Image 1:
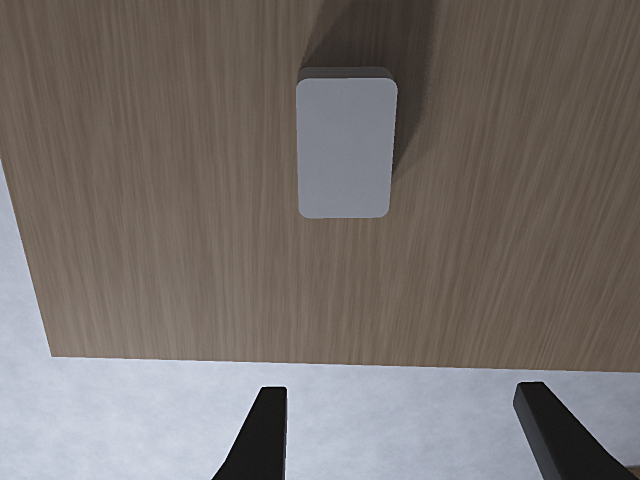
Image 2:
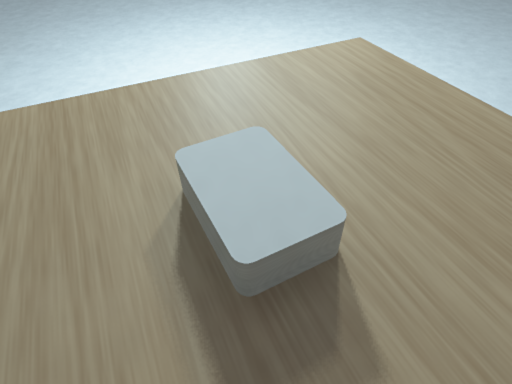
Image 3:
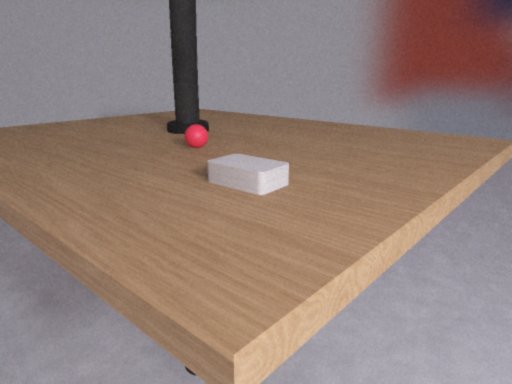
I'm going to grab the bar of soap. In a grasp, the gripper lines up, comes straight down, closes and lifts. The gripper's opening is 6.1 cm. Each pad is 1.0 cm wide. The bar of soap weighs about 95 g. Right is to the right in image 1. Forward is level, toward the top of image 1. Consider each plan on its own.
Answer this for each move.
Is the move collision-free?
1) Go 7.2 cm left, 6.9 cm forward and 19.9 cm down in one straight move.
Yes
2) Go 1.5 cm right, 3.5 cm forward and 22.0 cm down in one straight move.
No
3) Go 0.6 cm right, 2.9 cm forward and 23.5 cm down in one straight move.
No
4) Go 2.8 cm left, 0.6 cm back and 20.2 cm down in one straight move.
No
